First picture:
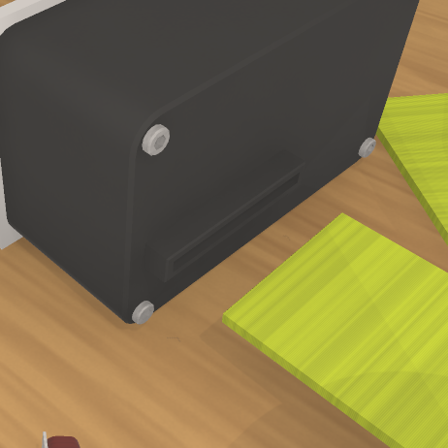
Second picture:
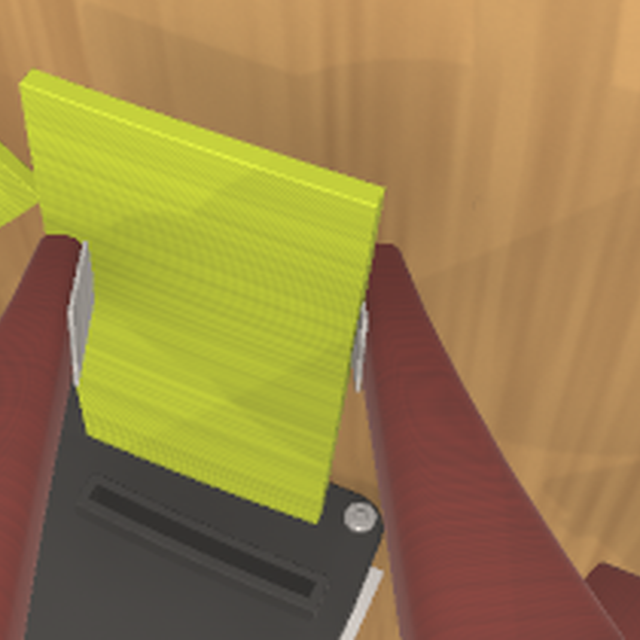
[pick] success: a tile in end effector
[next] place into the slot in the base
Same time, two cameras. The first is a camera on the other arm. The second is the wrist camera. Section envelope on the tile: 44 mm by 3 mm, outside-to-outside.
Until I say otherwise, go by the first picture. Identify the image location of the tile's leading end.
(284, 264)
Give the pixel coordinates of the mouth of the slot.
(239, 219)
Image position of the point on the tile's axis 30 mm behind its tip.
(403, 341)
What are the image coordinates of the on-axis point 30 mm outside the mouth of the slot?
(352, 293)
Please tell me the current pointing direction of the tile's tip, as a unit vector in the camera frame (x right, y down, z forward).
[-0.64, -0.50, 0.58]
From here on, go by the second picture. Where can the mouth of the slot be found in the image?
(199, 541)
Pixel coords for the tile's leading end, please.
(202, 474)
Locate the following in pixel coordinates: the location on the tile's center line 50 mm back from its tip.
(197, 333)
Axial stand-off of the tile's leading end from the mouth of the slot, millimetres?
12 mm
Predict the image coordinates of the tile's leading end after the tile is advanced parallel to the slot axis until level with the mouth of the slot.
(202, 498)
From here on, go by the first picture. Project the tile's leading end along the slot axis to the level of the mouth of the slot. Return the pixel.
(243, 237)
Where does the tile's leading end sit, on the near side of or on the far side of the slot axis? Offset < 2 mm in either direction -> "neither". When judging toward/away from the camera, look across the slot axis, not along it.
Far side
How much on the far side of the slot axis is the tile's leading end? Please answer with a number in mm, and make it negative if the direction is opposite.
8
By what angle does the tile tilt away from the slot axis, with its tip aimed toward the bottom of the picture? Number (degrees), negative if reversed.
0
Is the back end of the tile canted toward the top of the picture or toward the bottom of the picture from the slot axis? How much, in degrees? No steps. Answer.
0 deg
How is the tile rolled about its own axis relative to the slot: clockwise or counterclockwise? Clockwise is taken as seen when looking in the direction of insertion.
Counterclockwise
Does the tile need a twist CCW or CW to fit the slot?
It needs a 3° twist CW.
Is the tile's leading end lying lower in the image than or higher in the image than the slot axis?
Lower
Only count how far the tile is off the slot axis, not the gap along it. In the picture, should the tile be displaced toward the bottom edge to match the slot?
No
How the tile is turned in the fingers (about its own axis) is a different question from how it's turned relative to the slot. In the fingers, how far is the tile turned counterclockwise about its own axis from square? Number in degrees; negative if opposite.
-22
